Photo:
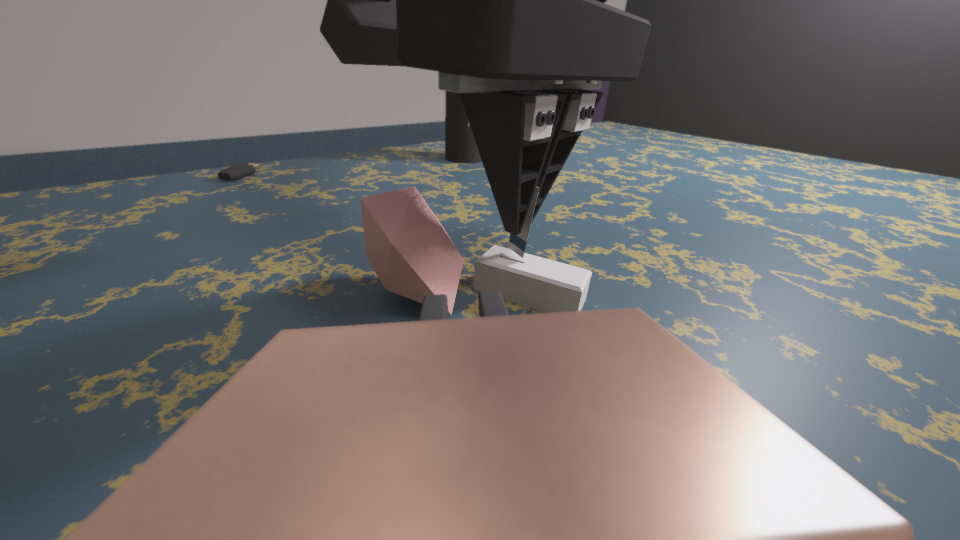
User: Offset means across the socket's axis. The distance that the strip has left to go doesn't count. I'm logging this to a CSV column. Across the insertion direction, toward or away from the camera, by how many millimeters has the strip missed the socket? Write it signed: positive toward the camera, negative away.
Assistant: -3.9
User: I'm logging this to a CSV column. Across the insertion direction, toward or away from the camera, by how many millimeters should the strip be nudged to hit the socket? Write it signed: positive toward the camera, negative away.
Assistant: 3.9
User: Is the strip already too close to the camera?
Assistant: No
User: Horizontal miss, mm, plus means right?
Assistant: 1.6 mm
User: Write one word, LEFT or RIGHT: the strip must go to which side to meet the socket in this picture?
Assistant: LEFT
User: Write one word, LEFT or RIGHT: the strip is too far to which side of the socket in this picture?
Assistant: RIGHT
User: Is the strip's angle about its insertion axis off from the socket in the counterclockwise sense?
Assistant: No.
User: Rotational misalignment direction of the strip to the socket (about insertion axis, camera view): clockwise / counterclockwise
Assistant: clockwise
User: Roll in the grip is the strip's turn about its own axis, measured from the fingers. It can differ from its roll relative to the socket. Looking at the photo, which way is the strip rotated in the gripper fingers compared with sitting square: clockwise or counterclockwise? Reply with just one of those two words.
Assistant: clockwise
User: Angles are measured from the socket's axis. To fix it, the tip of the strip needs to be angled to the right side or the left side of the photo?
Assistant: It needs to be angled to the right side.
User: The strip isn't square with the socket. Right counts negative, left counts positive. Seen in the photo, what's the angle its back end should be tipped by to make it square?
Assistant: 5°
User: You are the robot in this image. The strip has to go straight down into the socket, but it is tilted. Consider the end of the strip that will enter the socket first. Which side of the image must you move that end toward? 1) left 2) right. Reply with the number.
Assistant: 2
